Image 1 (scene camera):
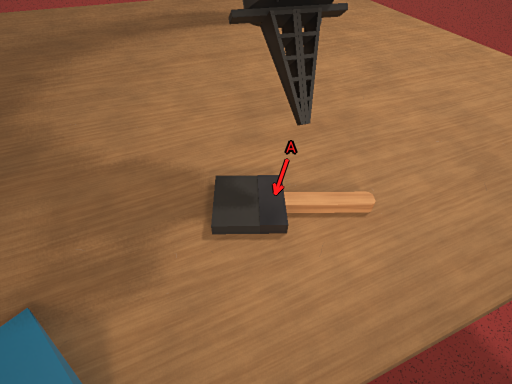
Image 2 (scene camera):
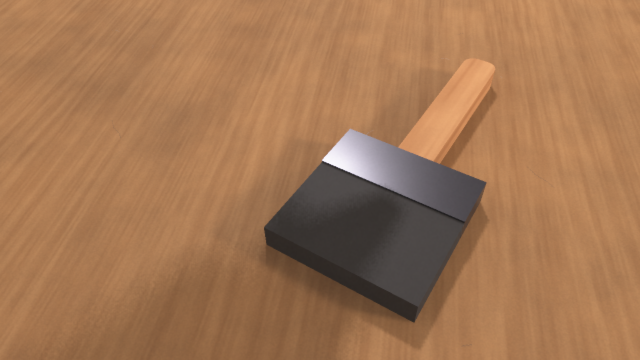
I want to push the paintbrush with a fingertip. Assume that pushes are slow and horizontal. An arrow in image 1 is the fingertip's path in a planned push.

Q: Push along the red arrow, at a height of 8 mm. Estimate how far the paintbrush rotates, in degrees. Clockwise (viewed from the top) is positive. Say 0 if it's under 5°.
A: 0
